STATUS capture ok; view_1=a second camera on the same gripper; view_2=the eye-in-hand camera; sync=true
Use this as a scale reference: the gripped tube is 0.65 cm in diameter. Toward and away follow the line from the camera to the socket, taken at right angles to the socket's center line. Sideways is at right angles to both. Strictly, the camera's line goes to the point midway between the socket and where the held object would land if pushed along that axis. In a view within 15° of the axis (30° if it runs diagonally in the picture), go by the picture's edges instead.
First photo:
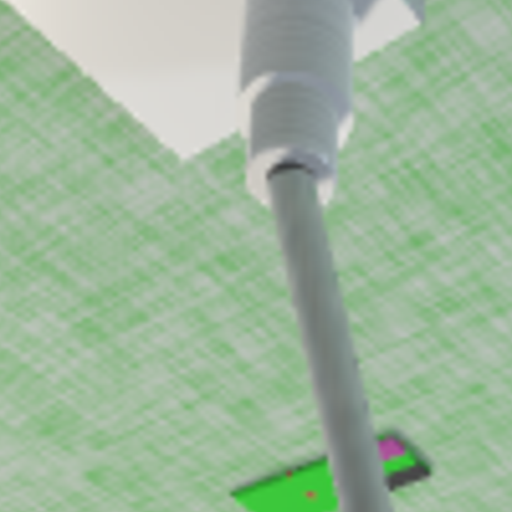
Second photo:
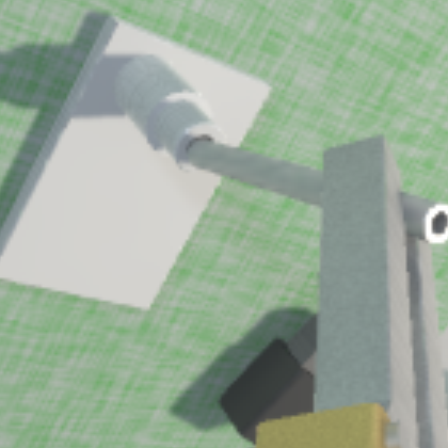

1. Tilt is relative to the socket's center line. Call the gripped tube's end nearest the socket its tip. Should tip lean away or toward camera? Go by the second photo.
toward

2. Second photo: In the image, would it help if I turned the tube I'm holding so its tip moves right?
Yes
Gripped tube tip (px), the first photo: [290, 183]
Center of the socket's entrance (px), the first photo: [290, 181]
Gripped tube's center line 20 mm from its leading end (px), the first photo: [320, 313]
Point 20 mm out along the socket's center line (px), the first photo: [285, 291]
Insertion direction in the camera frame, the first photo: [-0.03, -0.82, 0.57]
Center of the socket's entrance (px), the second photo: [201, 149]
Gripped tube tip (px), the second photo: [201, 153]
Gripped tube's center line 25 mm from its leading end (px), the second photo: [263, 171]
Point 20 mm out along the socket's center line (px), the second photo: [239, 193]
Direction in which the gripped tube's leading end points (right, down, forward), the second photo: [-0.58, -0.17, 0.80]
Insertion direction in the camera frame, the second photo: [-0.47, -0.47, 0.74]
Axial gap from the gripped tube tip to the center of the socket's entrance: 1.2 mm
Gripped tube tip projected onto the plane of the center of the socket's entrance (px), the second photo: [198, 151]
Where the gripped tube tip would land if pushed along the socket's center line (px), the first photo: [290, 177]
